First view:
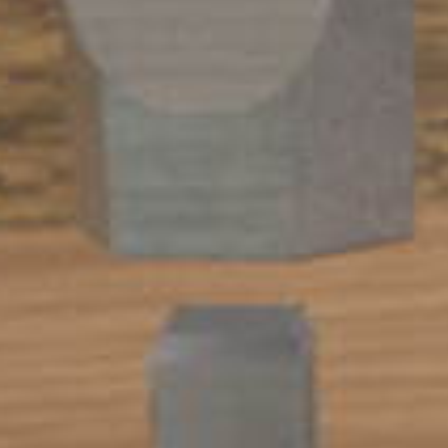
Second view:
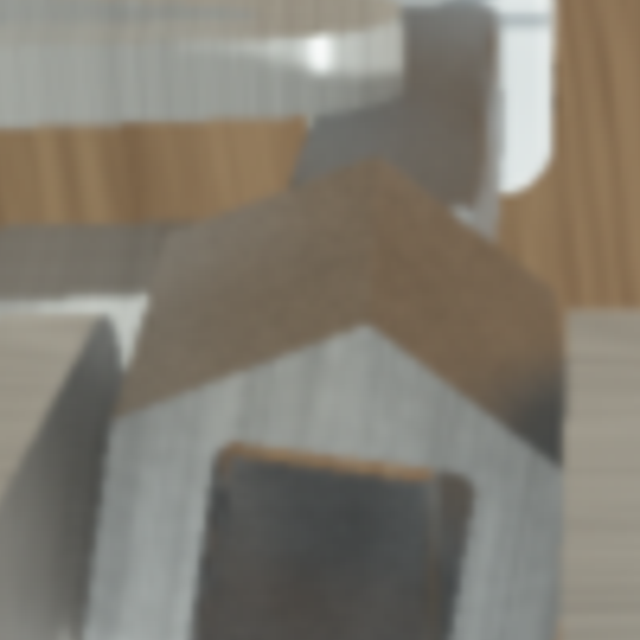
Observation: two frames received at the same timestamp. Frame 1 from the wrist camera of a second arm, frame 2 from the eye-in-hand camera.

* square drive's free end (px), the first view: (234, 318)
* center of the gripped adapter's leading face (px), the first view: (243, 236)
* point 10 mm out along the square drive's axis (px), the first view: (228, 149)
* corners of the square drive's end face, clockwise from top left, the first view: (175, 302), (303, 302), (296, 335), (160, 335)
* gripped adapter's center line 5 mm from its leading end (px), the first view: (240, 148)
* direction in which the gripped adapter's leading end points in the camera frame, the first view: [0.01, 0.94, 0.34]
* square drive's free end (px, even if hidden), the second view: (377, 313)
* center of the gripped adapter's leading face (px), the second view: (345, 367)
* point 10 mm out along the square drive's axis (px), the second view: (362, 385)
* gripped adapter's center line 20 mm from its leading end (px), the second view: (333, 531)
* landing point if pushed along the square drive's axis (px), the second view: (354, 330)
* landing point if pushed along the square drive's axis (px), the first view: (246, 323)
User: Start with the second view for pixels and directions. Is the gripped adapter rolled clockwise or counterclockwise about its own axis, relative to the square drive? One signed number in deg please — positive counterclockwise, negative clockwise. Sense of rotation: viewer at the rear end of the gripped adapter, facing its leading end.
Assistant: -10
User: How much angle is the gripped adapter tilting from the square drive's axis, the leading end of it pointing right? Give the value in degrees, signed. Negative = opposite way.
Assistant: -3
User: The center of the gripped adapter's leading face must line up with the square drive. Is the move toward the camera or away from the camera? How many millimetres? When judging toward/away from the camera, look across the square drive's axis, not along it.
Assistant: toward, 1.1 mm
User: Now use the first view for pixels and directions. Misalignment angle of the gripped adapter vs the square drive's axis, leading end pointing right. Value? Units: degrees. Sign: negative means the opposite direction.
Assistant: 0
